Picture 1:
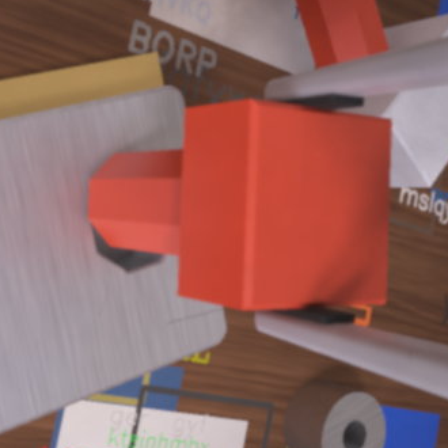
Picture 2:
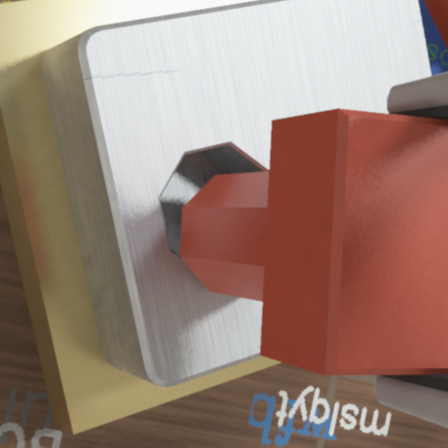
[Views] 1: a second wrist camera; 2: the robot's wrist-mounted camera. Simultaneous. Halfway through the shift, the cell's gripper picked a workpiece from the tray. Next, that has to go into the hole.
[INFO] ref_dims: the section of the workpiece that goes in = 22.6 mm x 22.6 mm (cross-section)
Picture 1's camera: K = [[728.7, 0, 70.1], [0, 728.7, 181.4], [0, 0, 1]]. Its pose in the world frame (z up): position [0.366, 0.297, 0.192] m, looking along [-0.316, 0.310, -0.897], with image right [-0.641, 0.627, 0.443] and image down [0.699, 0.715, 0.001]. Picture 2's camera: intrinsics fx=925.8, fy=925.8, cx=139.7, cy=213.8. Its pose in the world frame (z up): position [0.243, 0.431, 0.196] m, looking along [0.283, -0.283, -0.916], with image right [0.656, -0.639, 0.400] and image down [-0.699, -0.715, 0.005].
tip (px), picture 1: x=128, y=200
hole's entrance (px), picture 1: x=135, y=219
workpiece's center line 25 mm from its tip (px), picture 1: x=191, y=202
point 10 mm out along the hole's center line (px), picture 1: x=158, y=222
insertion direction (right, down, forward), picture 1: [-0.44, 0.00, 0.90]
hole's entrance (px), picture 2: x=220, y=209
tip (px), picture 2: x=233, y=234
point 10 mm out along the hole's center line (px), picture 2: x=246, y=209
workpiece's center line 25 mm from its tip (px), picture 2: x=300, y=238
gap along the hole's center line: 0.6 mm
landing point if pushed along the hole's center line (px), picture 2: x=232, y=234
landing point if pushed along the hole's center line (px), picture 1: x=126, y=200

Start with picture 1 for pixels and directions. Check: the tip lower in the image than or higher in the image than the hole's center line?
higher

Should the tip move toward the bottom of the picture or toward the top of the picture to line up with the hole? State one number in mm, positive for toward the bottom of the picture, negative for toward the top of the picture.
4.7

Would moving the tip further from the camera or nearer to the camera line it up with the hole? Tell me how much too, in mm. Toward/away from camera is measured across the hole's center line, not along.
3.0 mm further

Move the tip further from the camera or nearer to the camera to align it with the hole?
further

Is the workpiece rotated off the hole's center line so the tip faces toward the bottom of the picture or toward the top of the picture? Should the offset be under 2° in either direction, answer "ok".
ok

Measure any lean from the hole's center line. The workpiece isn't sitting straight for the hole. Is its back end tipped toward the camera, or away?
Away

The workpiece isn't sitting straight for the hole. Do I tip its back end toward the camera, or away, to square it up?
Toward

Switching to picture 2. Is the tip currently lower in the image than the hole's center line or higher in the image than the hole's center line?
lower

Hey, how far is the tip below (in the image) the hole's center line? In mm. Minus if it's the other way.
4.8
